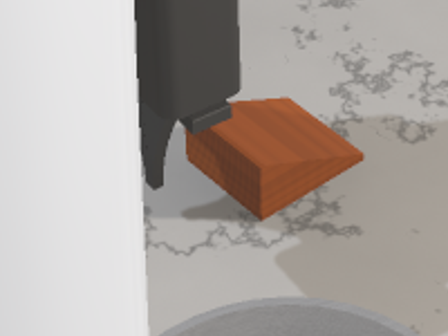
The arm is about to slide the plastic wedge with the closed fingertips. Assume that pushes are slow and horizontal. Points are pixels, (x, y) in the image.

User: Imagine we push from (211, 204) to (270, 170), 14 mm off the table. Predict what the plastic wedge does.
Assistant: It slides, and turns counterclockwise by about 15° (seen from above).
